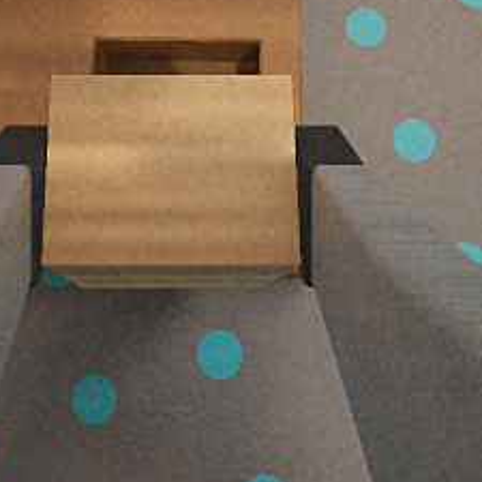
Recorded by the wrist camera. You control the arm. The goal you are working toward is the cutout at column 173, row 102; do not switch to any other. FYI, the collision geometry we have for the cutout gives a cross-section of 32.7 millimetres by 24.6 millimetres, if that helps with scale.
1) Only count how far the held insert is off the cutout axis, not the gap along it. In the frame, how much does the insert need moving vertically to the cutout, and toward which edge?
22.1 mm, toward the top edge
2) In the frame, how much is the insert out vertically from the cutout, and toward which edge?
22.1 mm, toward the bottom edge
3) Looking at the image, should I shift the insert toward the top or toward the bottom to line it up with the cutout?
Shift it toward the top of the image.
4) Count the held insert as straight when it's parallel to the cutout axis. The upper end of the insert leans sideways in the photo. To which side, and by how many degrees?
Right, 6°
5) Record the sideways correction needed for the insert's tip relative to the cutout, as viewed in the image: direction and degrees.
Right, 6°
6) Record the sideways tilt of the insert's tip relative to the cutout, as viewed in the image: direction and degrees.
Left, 6°
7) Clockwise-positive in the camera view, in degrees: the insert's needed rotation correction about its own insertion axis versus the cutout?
3°
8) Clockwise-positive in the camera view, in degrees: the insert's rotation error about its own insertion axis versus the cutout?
-3°
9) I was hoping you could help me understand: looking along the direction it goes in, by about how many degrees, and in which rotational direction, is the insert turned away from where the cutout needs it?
3° counterclockwise
